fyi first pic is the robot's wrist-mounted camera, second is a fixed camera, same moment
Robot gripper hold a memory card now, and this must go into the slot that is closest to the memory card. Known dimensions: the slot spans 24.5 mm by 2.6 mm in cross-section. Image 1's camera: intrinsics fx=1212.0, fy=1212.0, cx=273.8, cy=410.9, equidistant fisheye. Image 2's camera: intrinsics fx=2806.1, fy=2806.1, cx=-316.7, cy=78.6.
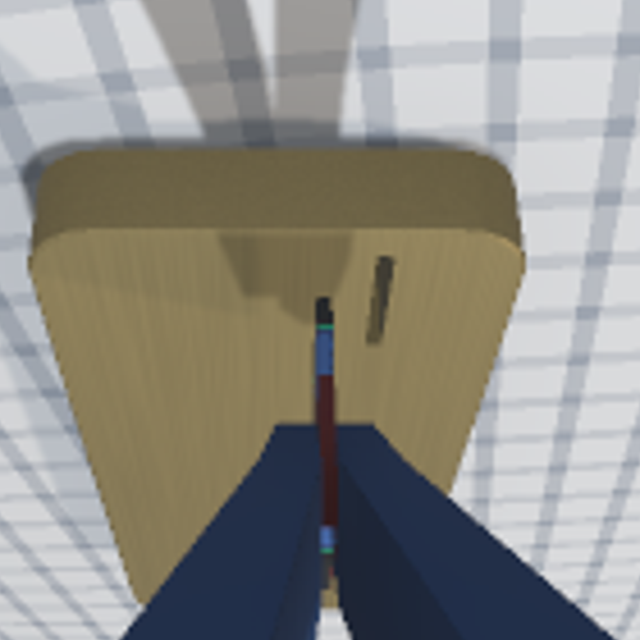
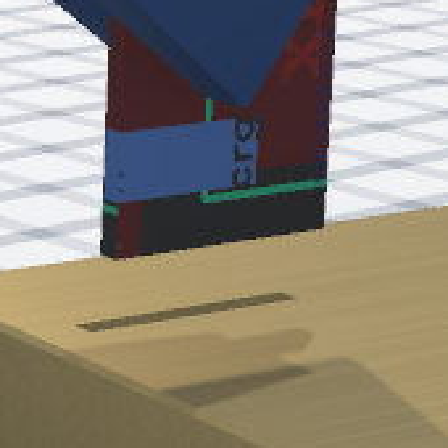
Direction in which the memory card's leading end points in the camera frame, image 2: [-0.01, 0.98, 0.20]
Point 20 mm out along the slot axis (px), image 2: x=198, y=103
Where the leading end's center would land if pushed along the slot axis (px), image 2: x=209, y=343
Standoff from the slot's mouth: 9.4 mm
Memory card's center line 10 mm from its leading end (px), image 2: x=219, y=133
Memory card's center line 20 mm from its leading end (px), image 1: x=324, y=475

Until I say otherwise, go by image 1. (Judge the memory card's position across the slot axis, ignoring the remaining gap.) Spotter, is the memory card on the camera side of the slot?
Yes

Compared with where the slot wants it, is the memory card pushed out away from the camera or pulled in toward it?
Pulled in
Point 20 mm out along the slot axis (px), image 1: x=385, y=426
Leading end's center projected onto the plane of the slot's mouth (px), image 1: x=320, y=286
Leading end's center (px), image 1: x=321, y=343
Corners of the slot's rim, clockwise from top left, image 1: x=377, y=257, x=395, y=257, x=381, y=345, x=364, y=345
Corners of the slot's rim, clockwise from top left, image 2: x=74, y=325, x=279, y=292, x=297, y=298, x=91, y=332

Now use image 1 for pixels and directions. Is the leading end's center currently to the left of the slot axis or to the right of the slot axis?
Left

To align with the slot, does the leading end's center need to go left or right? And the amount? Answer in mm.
8.4 mm right
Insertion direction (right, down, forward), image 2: [-0.01, 0.98, 0.20]
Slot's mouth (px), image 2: x=187, y=311

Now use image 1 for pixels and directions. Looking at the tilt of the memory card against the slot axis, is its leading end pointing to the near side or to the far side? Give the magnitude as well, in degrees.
0°
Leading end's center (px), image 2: x=214, y=242

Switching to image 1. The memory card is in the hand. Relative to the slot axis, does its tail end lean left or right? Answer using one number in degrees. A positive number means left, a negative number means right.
0
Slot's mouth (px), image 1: x=379, y=303

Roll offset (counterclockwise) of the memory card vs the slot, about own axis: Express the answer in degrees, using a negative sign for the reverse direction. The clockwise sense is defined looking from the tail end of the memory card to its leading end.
1
